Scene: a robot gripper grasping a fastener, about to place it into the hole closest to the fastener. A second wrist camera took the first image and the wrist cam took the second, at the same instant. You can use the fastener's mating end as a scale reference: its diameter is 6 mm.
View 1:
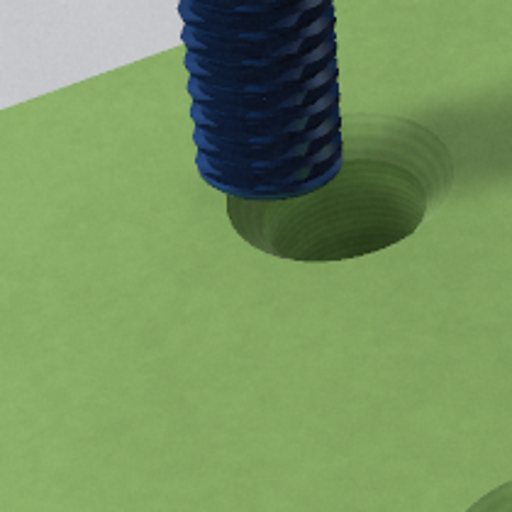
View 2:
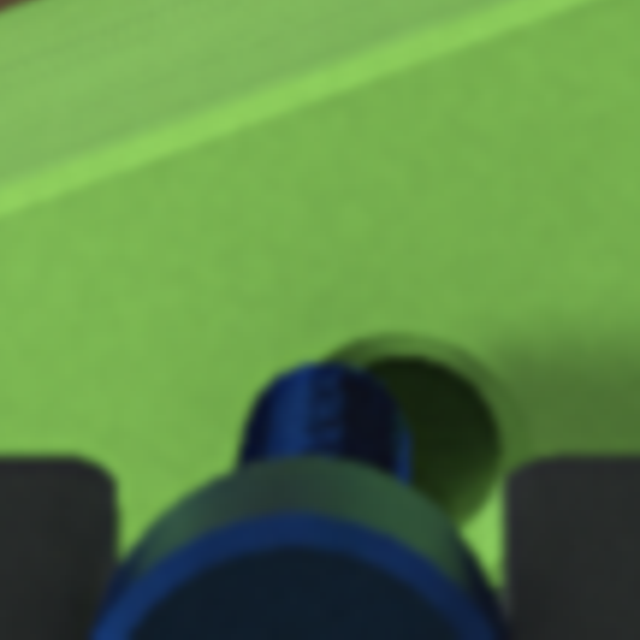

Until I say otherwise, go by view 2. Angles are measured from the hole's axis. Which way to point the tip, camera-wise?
Toward the camera.

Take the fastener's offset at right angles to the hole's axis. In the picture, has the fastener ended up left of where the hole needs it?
Yes

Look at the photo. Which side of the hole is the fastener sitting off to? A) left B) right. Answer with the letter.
A

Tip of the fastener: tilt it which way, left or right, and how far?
4° to the right
